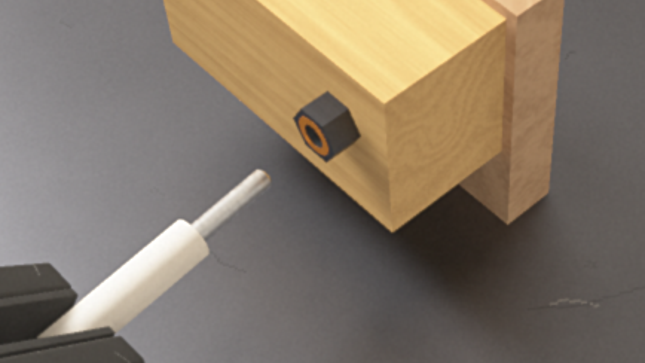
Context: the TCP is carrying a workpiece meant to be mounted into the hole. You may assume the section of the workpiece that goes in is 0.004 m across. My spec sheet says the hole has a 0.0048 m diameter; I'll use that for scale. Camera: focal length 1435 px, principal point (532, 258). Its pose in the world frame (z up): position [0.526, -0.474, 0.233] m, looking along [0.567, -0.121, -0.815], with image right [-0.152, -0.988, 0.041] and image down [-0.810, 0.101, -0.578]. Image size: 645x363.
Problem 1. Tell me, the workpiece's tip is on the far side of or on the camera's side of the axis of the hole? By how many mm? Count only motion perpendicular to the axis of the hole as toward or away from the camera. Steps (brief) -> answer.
Tip at (265, 176), hole at (313, 136)
Gap along the axis ≈ 5.3 mm
Pushed straight in, it lands at (288, 161)
Its miss has a component of 35.0 px away from the camera
Scale that way ≈ 2.03 px/mm
Offset = 35.0 / 2.03 = 17.2 mm
So: far side, 17.2 mm
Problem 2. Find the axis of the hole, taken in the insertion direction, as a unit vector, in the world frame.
[0.60, -0.80, 0.00]
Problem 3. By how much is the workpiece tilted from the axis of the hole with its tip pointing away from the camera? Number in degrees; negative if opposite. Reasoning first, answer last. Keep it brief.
If it were straight, the workpiece would be seen about 71° from end-on
It's seen about 67° from end-on
Its rear end leans 71 - 67 = 4° towards the camera, so its tip points away from the camera
So: +4
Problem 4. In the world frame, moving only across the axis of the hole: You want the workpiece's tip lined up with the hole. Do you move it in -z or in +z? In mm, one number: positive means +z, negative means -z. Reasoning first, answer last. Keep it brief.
Move down in the image ≈ -1.1 mm, along [-0.66, -0.49, -0.57]
Move away from the camera ≈ -17.2 mm, along [0.46, 0.34, -0.82]
z: -1.1 × -0.57 + -17.2 × -0.82 = 14.7 mm
So: +14.7
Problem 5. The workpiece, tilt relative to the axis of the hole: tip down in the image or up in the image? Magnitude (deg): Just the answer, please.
up, 5 degrees
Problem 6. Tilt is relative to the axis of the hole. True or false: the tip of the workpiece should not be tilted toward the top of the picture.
True
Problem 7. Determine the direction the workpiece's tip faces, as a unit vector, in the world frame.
[0.68, -0.73, 0.00]
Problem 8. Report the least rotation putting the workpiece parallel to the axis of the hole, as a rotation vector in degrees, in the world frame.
[0, 0, -6]
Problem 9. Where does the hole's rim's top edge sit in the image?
(305, 124)
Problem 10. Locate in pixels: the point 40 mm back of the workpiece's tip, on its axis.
(96, 318)
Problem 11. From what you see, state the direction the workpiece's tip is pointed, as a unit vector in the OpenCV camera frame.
[0.62, -0.62, 0.48]
